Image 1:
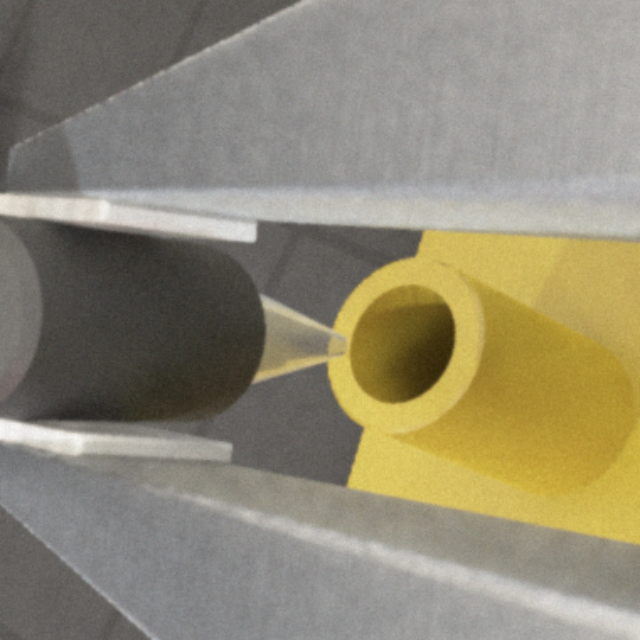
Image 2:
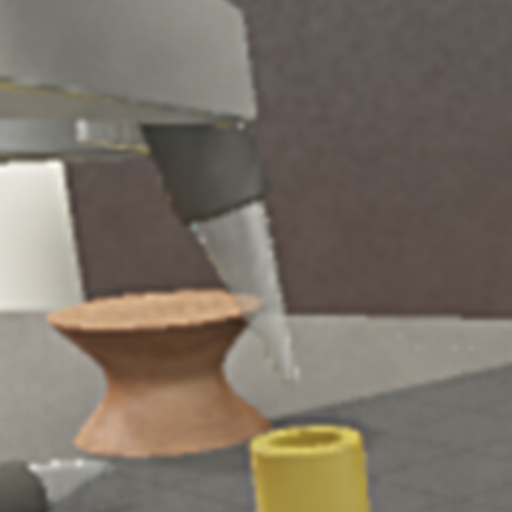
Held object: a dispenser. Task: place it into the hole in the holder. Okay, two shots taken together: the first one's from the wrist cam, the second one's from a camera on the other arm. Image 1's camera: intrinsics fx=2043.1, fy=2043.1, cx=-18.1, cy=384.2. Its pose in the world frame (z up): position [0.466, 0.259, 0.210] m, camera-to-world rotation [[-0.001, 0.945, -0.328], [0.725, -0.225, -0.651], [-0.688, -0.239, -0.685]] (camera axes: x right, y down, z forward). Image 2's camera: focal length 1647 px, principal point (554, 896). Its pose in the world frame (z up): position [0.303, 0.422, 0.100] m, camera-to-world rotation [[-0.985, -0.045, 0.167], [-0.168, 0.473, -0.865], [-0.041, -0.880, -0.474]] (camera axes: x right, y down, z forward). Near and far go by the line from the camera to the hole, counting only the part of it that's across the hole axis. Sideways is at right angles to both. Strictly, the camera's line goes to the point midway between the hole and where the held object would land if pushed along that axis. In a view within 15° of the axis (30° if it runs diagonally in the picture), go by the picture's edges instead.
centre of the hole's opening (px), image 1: (401, 343)
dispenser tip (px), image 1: (337, 345)
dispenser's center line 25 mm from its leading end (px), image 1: (207, 334)
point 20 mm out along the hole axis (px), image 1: (287, 291)
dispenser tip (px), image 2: (290, 381)
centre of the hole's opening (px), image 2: (306, 439)
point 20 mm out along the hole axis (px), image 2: (292, 314)
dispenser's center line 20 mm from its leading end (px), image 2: (244, 259)
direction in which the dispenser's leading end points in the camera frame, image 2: [0.29, 0.82, 0.49]
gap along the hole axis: 9.1 mm
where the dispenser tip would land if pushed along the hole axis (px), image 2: (296, 436)
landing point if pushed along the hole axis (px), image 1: (387, 367)

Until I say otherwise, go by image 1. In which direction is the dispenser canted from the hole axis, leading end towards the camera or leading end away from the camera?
away

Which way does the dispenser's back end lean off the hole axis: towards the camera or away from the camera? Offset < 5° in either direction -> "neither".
towards

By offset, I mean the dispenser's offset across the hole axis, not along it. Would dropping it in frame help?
No

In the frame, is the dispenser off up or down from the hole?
down

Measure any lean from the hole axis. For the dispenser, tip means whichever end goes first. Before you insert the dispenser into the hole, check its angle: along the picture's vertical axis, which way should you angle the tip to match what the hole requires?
Down
